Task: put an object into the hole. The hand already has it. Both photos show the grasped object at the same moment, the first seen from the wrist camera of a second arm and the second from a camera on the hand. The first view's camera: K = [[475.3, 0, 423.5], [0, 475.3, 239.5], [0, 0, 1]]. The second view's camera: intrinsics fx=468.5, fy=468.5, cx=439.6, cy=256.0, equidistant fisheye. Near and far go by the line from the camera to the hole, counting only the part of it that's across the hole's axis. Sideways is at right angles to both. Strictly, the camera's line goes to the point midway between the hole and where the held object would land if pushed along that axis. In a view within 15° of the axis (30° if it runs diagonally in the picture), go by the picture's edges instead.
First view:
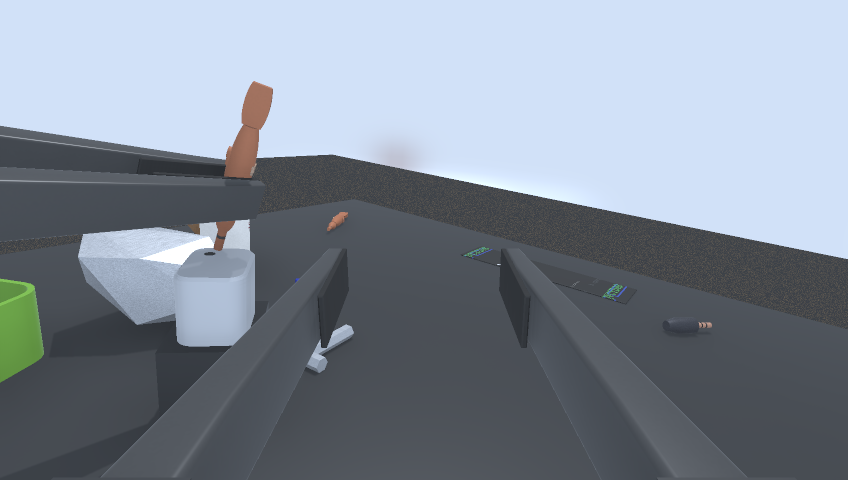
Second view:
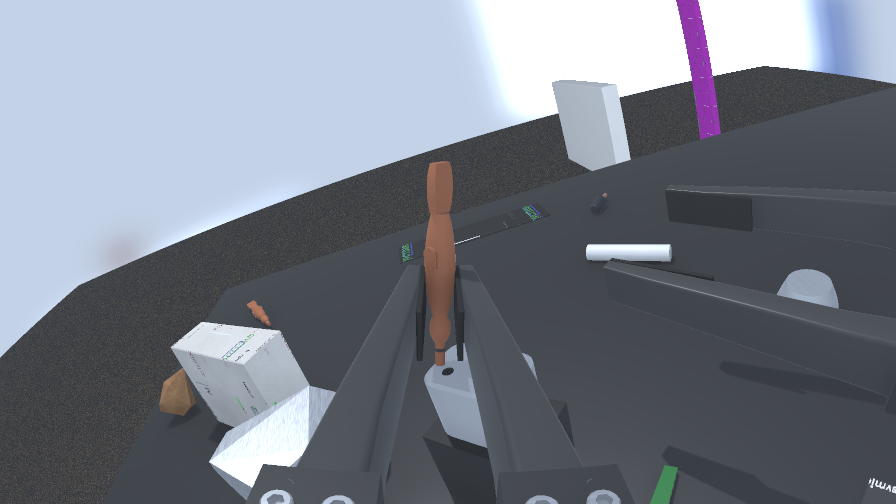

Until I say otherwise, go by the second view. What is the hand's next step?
Tilt the object's top 17.6° to the left and 3.8° nearer to the camera, pivoting on its tip. Move the object 1.6 mm to the right and 5.0 mm nearer to the camera. Then slide it straight in.
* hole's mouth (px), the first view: (209, 253)
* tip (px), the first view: (217, 248)
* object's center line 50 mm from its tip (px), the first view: (248, 135)
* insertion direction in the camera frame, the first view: [-0.10, 0.95, 0.28]
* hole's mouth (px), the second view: (447, 371)
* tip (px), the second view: (440, 363)
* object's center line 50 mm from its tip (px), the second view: (440, 224)
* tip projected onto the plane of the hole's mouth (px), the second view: (440, 365)
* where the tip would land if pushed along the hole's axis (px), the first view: (217, 250)
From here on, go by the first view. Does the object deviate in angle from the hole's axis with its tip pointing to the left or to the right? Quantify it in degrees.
left, 13.5°
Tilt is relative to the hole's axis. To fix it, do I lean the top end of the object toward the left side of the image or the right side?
Left side
